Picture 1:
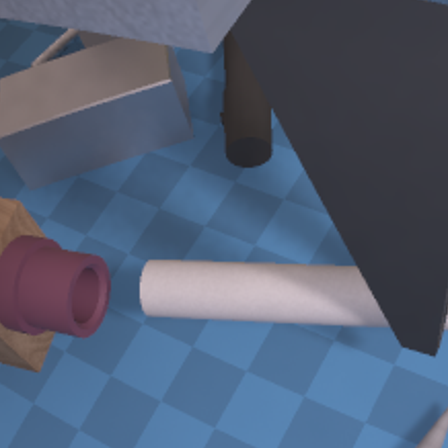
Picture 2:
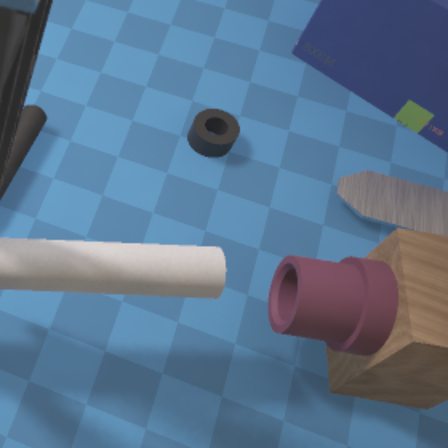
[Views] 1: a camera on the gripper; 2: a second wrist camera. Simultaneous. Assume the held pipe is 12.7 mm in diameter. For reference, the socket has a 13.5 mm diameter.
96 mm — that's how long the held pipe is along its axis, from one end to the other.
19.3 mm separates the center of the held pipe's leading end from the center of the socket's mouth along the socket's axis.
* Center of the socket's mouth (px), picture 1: (89, 296)
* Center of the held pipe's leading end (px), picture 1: (151, 288)
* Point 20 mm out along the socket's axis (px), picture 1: (162, 310)
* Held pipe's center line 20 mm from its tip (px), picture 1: (236, 291)
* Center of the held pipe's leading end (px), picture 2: (216, 272)
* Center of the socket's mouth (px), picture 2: (283, 294)
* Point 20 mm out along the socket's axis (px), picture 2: (203, 280)
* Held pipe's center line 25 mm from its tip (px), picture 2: (113, 268)
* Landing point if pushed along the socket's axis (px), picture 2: (297, 286)
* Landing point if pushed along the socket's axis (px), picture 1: (79, 274)
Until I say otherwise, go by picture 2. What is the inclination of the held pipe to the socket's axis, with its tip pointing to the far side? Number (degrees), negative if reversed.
4
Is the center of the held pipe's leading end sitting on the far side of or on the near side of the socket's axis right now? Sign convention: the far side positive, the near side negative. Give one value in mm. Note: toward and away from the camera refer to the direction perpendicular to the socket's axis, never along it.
-7.6
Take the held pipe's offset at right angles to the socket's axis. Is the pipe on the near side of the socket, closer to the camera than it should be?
Yes
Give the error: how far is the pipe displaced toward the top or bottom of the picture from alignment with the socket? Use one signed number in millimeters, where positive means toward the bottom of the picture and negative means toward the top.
-2.5 mm
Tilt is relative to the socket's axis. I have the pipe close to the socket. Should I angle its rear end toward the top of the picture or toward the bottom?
Top
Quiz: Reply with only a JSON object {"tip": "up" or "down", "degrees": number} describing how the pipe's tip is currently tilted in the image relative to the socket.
{"tip": "up", "degrees": 7}
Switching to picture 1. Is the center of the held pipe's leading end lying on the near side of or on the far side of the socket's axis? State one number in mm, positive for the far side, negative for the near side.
-6.5
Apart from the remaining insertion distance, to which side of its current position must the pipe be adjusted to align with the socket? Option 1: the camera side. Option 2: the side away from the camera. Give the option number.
2
